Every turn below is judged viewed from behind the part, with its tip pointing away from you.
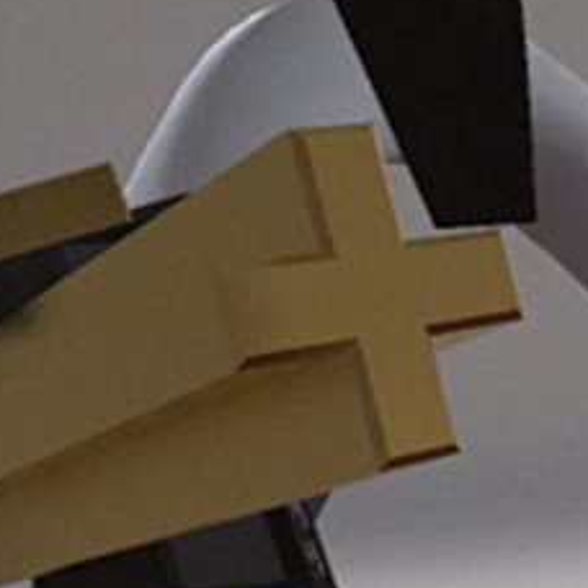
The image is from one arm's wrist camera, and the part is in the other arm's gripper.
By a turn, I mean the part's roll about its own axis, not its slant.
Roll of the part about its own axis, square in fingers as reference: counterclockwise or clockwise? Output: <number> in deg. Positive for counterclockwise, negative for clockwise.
+5.2
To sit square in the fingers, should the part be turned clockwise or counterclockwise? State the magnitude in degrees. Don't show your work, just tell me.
5.2 deg clockwise
